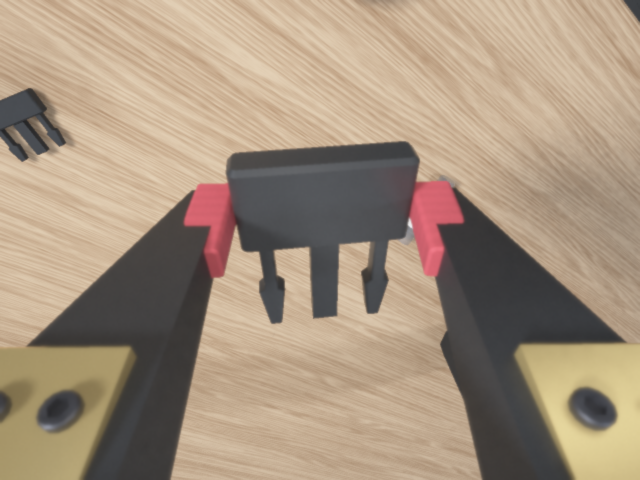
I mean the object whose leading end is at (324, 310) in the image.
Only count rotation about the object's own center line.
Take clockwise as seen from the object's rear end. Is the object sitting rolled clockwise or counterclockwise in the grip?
counterclockwise

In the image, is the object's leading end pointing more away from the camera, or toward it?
away

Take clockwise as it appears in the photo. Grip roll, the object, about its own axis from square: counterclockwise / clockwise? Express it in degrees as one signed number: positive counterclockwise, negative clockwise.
7

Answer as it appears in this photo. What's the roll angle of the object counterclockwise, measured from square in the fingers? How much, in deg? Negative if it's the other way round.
7

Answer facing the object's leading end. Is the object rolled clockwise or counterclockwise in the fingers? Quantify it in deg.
7 degrees clockwise
